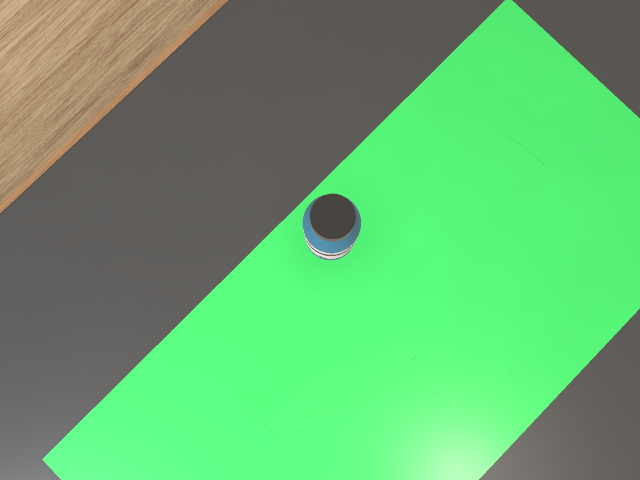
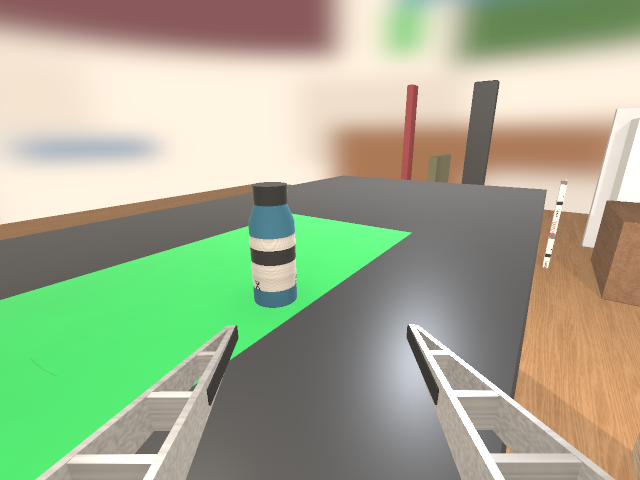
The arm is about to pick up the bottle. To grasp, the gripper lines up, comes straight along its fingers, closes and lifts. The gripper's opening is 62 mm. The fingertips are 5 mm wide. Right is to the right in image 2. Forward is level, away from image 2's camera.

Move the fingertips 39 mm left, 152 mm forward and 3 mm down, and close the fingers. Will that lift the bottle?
Yes

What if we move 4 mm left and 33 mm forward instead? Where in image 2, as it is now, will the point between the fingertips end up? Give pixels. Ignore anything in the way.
[312, 290]

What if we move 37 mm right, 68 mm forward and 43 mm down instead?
[382, 326]
